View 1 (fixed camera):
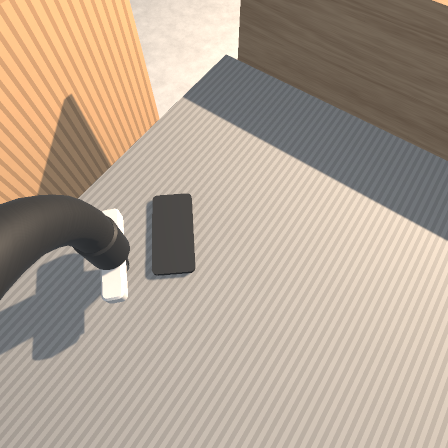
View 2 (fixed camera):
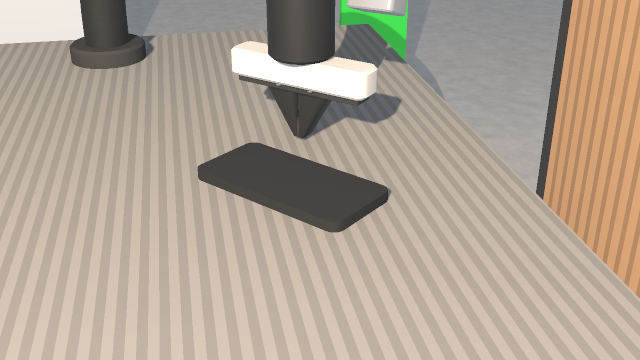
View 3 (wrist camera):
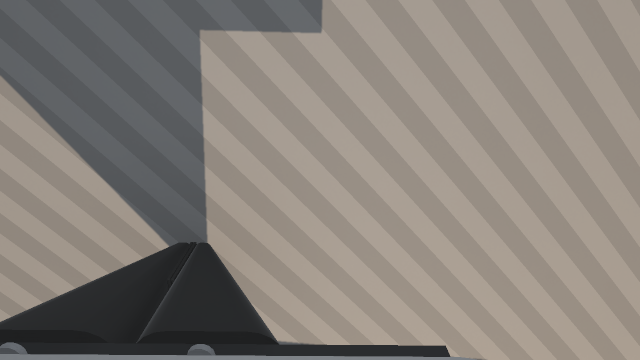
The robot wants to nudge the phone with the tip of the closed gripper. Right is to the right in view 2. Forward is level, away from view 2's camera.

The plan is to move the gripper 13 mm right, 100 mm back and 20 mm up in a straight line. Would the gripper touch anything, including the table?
No
